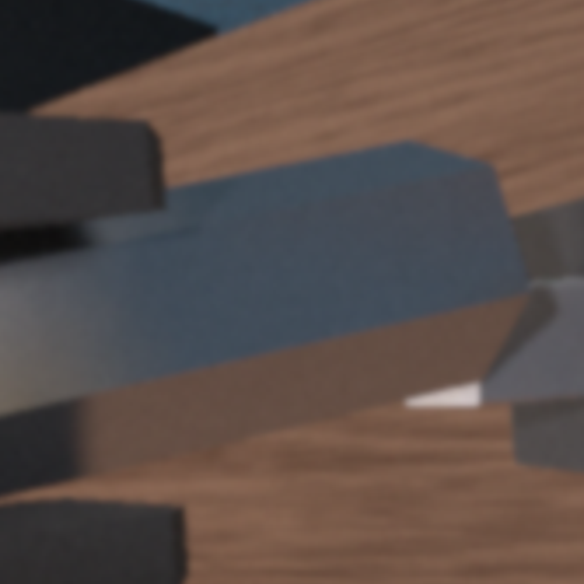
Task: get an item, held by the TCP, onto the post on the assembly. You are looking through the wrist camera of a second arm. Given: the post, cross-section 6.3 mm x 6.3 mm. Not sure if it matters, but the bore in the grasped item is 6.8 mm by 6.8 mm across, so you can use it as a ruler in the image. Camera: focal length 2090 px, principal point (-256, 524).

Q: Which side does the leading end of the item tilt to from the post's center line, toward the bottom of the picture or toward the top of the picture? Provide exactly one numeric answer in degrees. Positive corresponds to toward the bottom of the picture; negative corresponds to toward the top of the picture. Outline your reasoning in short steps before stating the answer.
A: Leading end at (449, 259)
20 mm back along its center line: (112, 333)
If it were straight, that would be at (107, 277)
The difference has a component of 56.0 px toward the bottom of the picture
At about 20.43 px/mm, that's 56.0 / 20.43 = 2.7 mm
Its rear end leans asin(2.7 / 20) = 8° that way, so its leading end points toward the top of the picture
=> -8
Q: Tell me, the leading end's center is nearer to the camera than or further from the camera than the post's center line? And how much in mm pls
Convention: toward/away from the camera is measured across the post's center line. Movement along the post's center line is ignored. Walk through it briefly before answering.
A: Leading end at (449, 259), post at (439, 346)
Gap along the axis ≈ 0.9 mm
Pushed straight on, it lands at (464, 258)
Its miss has a component of 28.1 px nearer to the camera
Scale that way ≈ 12.13 px/mm
Offset = 28.1 / 12.13 = 2.3 mm
=> Nearer, 2.3 mm
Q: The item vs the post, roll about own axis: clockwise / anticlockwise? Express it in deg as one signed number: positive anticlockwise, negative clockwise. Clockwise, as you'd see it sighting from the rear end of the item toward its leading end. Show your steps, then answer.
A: Across its leading end, its midline runs from (415, 146) to (483, 373)
Matched to the post, that would run from (431, 140) to (467, 376)
So it's rolled about 12° anticlockwise
=> 12
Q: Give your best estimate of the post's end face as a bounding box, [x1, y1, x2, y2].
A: [400, 283, 479, 406]
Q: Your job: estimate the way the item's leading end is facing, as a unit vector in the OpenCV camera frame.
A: [0.93, -0.22, 0.30]
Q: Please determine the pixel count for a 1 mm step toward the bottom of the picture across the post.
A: 18.7
